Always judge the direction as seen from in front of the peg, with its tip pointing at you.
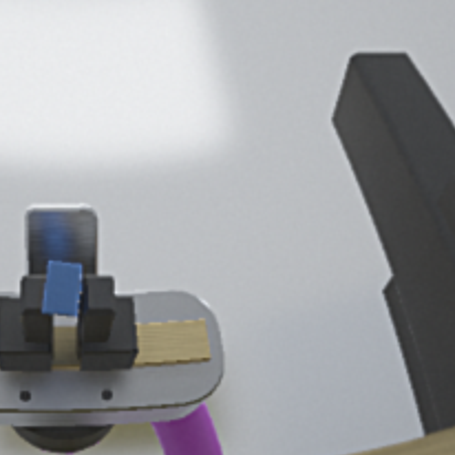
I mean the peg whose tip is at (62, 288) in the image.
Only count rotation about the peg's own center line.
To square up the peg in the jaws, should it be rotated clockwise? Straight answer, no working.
No
